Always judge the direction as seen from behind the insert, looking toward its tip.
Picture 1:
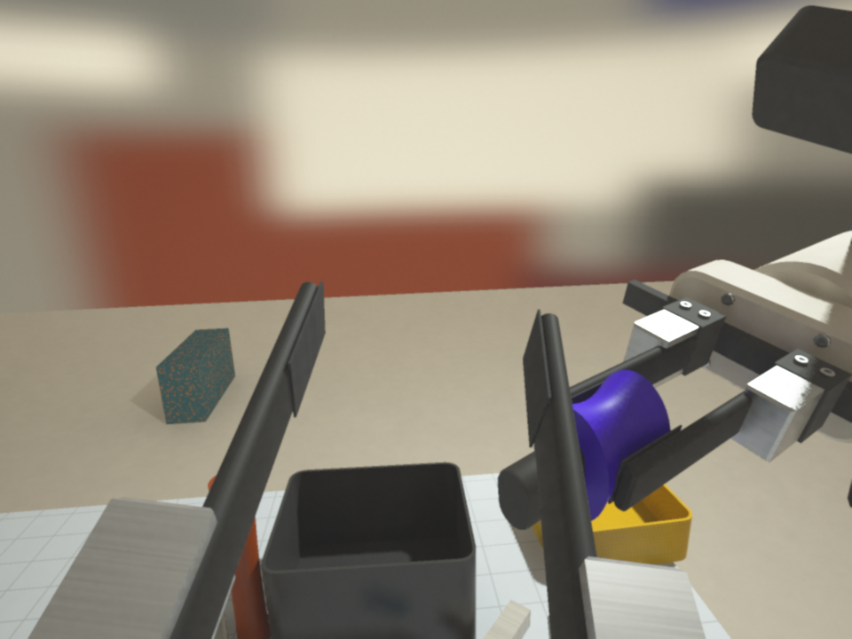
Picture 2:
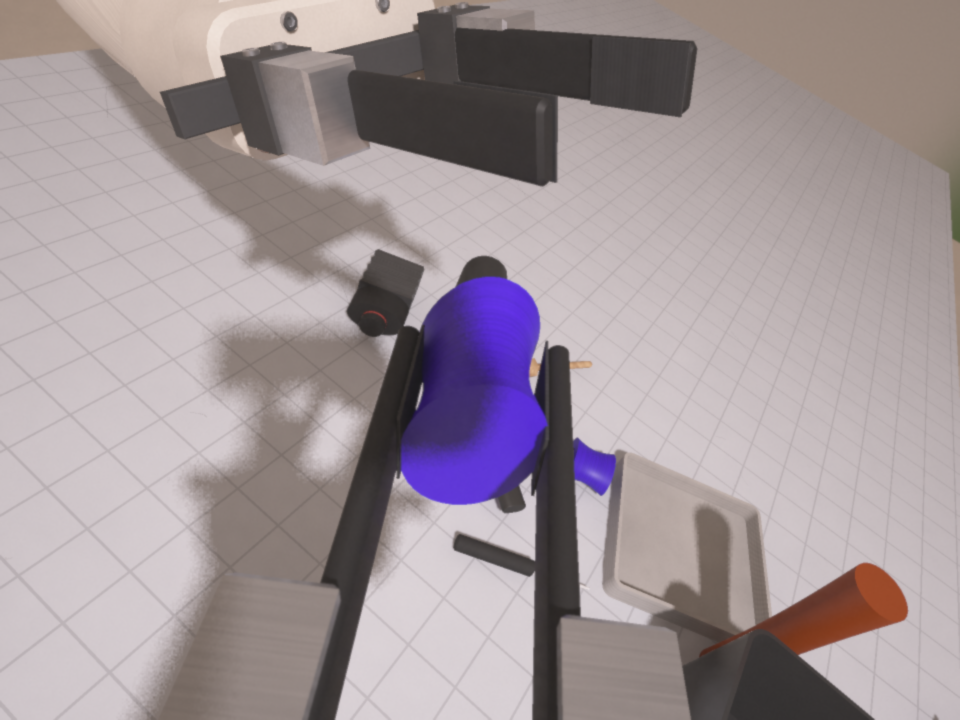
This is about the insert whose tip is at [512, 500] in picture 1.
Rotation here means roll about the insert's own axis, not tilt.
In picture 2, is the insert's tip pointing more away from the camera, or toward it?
Away

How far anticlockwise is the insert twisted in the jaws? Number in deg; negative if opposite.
-15

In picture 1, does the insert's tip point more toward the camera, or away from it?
Toward

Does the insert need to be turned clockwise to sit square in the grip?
No
